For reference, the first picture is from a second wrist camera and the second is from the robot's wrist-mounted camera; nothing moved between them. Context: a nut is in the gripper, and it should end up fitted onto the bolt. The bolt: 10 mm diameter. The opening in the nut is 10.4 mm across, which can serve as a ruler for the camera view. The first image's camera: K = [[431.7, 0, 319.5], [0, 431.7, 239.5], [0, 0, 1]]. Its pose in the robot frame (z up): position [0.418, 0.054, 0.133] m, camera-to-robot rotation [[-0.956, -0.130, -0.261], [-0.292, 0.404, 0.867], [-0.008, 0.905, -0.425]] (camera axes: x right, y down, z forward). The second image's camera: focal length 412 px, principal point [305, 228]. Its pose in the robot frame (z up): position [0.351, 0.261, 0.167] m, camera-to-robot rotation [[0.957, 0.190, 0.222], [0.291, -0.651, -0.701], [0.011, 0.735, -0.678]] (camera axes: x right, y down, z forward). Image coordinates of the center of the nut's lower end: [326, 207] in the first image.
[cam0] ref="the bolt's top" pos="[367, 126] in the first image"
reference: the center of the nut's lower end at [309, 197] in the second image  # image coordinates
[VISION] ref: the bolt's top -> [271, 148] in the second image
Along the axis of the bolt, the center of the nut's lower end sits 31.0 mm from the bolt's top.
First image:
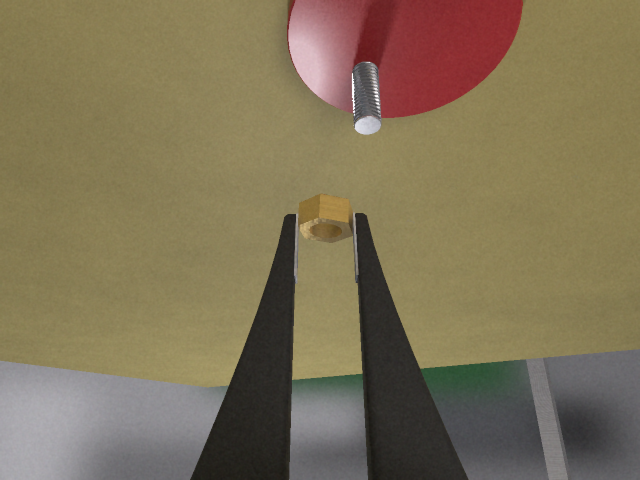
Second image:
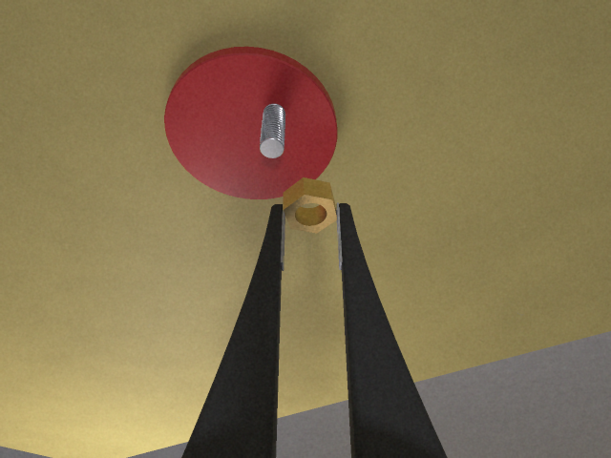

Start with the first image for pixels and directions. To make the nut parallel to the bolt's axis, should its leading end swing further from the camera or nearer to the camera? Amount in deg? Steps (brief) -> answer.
If it were straight, the nut would be seen about 61° from end-on
It's seen about 61° from end-on
Its rear end leans 61 - 61 = 0°
=> 0°
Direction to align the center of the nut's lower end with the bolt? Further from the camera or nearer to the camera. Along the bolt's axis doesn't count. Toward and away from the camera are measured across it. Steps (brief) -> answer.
The first image: leading end at [326, 207], bolt at [367, 126]
The second image: leading end at [309, 197], bolt at [271, 148]
Let g be the gap along the axis, d the offset away from the first image's camera, and s the offset to the right in the first image
s ≈ -14.4 mm
In the first image it looks 24.4 mm out along the axis: 0.77 g + 0.64 d + 0.04 s = 24.4
In the second image it looks 14.8 mm out along the axis: 0.59 g - 0.79 d + 0.15 s = 14.8
Solving: g = 31.0 mm, d = 1.7 mm
=> nearer
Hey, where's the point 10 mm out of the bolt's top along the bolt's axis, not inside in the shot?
[368, 149]
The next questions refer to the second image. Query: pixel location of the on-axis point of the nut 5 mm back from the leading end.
[310, 207]
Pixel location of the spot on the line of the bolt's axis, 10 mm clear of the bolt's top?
[270, 164]
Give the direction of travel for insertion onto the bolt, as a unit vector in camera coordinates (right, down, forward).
[-0.01, -0.74, 0.68]
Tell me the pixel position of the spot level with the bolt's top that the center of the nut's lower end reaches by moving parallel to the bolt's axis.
[307, 142]
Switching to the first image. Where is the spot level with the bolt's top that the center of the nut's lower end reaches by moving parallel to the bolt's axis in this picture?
[326, 131]
